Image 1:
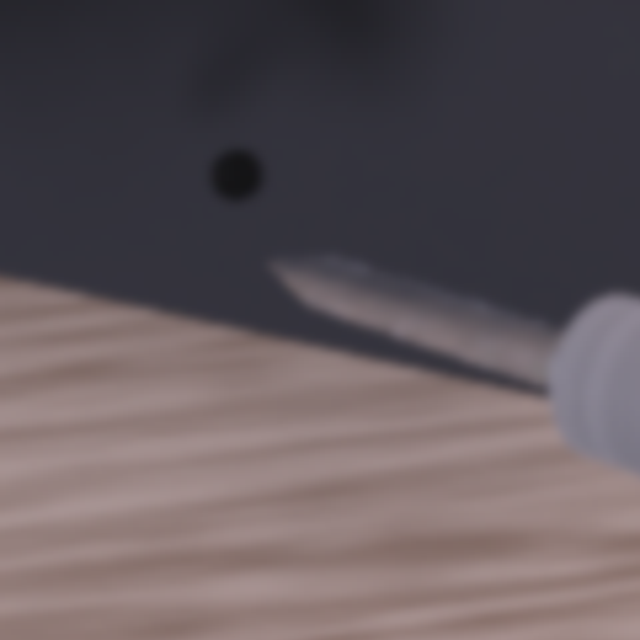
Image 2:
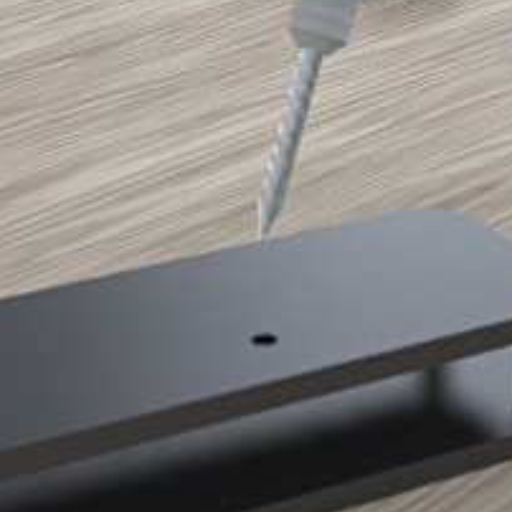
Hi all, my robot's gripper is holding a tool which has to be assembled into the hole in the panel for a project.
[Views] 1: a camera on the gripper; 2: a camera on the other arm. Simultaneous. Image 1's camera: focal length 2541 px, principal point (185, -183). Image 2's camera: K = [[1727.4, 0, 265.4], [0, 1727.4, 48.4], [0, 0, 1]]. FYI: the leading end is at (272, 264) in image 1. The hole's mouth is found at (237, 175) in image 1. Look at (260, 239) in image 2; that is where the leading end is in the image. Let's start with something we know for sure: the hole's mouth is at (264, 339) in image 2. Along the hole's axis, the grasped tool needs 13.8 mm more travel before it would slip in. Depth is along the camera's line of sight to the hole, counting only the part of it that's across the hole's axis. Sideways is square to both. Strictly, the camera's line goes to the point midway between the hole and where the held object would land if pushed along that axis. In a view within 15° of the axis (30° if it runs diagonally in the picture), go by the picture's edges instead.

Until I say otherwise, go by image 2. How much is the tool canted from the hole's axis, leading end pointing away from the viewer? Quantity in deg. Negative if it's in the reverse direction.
-24

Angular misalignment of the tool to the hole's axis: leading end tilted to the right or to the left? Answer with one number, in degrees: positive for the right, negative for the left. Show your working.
Leading end at (260, 239)
30 mm back along its center line: (326, 3)
If it were straight, that would be at (253, 1)
The difference has a component of 74.7 px to the right
At about 8.36 px/mm, that's 74.7 / 8.36 = 8.9 mm
Its back end leans asin(8.9 / 30) = 17° that way, so its leading end points to the left
=> -17

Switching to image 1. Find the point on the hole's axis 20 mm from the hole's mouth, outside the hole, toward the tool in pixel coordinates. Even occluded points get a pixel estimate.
(300, 300)

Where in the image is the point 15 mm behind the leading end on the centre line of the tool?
(455, 325)

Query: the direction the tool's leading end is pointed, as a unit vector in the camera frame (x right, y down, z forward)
[-0.61, -0.07, 0.79]

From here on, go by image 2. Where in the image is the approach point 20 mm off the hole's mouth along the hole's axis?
(259, 190)

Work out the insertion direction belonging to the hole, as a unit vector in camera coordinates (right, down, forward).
[0.03, 0.95, 0.30]

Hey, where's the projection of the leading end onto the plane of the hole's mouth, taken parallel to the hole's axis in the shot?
(263, 342)

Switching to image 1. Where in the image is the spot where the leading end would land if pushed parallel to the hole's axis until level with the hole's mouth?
(230, 181)

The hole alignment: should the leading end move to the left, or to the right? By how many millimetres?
0.5 mm right

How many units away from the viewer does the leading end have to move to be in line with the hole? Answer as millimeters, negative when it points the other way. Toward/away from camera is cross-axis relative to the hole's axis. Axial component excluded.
-0.2
